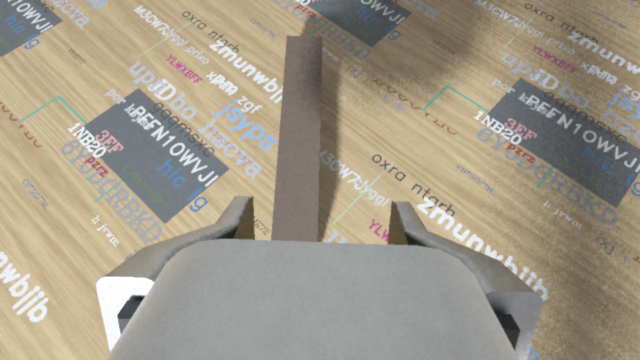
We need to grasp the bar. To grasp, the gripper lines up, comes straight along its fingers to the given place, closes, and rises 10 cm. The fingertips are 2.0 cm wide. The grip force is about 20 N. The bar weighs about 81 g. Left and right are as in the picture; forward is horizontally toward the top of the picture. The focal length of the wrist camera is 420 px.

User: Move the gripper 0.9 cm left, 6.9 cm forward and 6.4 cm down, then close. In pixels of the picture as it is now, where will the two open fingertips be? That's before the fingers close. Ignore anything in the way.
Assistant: (262, 149) and (345, 152)

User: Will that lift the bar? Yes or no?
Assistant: Yes
